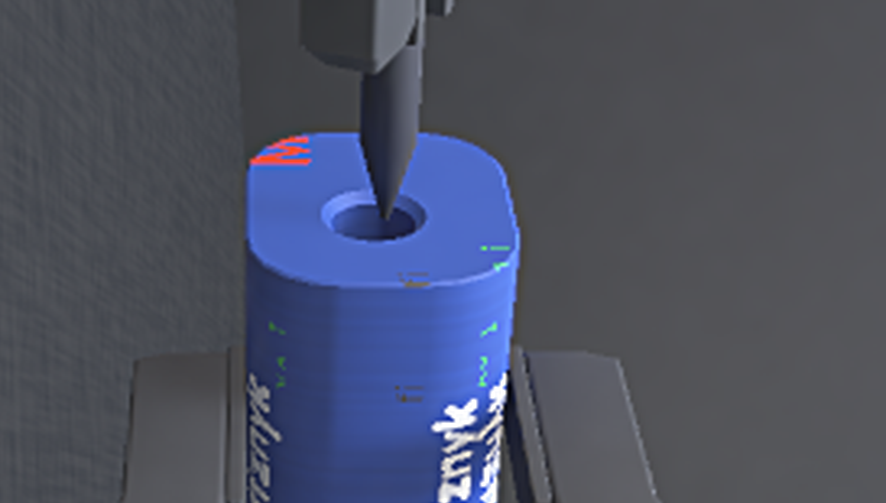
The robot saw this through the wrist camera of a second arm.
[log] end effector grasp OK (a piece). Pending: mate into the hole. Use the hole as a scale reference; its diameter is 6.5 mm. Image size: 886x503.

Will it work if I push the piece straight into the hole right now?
Not yet. Move the piece 1 mm to the left. Then push it straight in.
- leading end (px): (384, 217)
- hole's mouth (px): (373, 215)
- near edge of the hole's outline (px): (372, 236)
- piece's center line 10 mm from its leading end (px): (390, 95)
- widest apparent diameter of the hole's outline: 85 px
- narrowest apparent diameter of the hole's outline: 41 px
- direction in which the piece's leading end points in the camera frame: [0.01, 0.82, 0.57]
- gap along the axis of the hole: 0 mm
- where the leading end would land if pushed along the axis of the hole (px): (384, 219)
